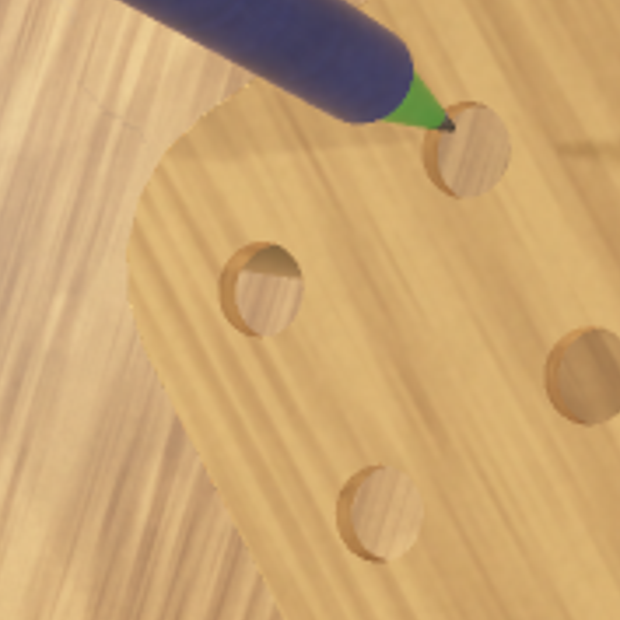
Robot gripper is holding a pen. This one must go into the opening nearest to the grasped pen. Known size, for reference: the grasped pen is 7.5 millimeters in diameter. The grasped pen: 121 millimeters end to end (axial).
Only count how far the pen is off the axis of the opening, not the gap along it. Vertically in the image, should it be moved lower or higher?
Lower
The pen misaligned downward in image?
No
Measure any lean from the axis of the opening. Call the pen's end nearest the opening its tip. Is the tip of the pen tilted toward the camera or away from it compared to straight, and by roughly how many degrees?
Away from the camera, 8°
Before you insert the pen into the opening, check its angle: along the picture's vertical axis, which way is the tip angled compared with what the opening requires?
Down
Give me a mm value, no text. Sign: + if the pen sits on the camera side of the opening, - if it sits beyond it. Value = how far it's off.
1.5
